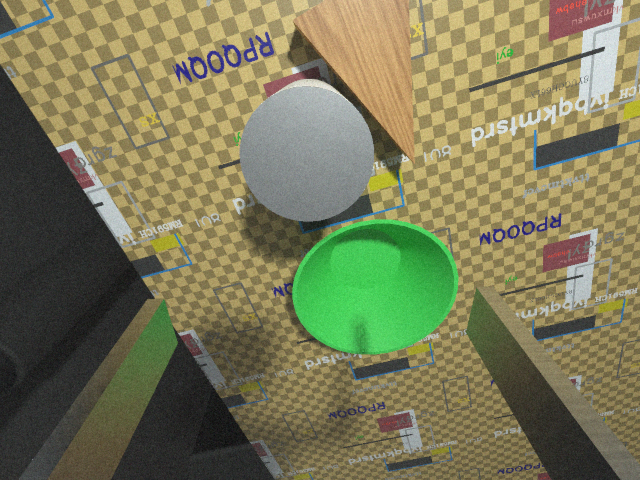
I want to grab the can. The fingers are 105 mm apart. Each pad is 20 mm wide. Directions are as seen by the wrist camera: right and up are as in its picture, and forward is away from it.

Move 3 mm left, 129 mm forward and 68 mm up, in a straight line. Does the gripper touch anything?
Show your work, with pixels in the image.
Path of the gripper's tip: [321, 313] to [316, 184]
Height above the table: 192 mm to 46 mm
Nothing is in the way.
Answer: No

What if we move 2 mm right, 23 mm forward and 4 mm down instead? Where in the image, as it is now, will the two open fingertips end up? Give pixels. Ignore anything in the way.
[203, 316] and [449, 307]

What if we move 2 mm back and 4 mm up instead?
[169, 308] and [472, 297]

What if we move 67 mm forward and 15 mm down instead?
[226, 317] and [414, 310]

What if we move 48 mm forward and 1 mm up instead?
[215, 293] and [426, 285]

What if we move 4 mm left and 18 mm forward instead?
[182, 308] and [439, 299]

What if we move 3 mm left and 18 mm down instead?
[164, 370] and [461, 359]

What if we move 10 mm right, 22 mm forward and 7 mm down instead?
[219, 322] and [467, 313]

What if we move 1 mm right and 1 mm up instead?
[175, 316] and [472, 305]
